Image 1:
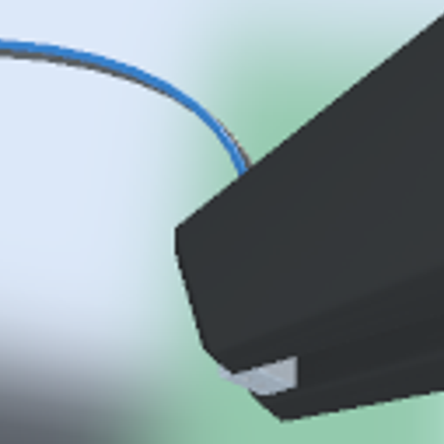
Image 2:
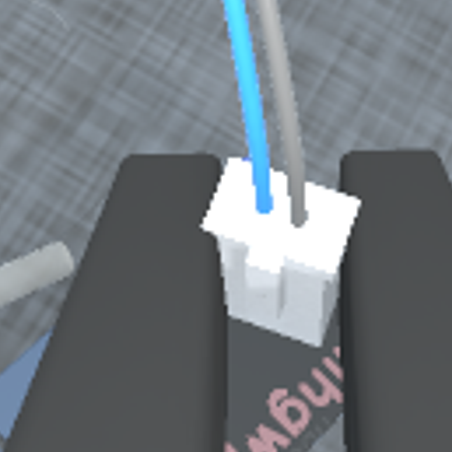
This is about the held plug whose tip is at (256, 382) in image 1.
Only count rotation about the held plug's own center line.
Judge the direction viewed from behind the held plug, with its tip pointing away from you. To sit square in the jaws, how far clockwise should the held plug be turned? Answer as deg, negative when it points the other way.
-21

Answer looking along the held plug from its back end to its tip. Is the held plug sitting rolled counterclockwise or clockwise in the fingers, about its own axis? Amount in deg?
Clockwise, 21°

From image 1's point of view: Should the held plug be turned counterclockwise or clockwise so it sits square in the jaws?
Clockwise
